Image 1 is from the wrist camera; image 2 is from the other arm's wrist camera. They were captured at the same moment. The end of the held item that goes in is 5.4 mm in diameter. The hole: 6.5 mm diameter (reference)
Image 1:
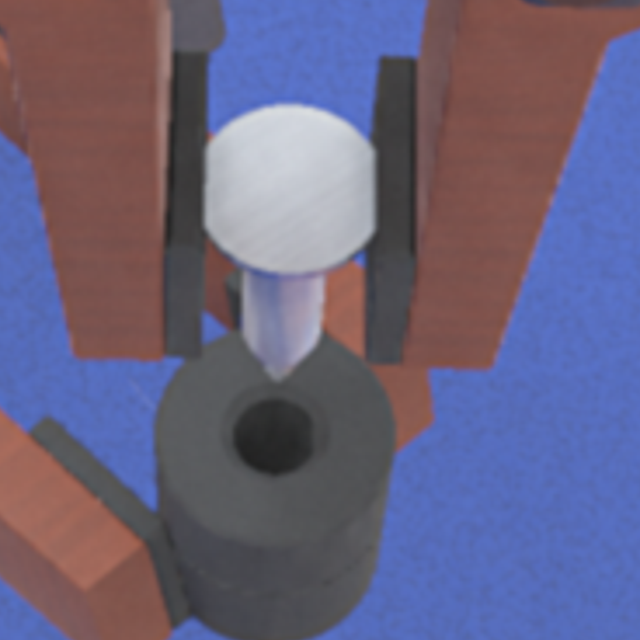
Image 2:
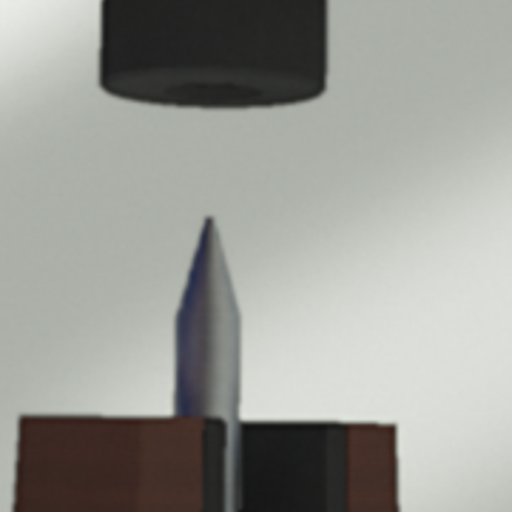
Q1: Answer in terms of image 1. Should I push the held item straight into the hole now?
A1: Yes. It's lined up and straight, so push it straight in.
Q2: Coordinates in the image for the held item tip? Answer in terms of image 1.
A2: [277, 375]
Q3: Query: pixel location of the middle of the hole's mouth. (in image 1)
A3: [275, 431]
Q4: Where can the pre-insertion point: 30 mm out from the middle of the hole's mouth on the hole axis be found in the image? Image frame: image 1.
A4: [284, 248]
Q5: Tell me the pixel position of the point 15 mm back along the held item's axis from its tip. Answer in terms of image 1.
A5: [284, 281]
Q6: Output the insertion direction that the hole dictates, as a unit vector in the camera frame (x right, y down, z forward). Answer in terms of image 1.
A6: [-0.01, 0.38, 0.92]
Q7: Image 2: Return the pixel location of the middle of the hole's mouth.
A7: [212, 92]
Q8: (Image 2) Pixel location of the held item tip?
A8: [209, 216]
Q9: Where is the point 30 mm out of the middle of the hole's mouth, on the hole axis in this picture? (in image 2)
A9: [204, 467]
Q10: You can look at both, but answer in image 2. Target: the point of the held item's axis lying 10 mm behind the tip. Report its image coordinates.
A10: [207, 341]
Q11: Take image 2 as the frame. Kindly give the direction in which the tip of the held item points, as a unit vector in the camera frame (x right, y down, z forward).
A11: [0.02, -0.99, 0.16]
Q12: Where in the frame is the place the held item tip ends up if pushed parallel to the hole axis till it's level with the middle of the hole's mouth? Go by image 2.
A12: [212, 92]
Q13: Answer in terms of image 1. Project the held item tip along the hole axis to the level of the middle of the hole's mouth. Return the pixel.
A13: [274, 431]
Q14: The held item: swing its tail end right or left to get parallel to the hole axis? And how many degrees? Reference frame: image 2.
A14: 0.2 degrees left
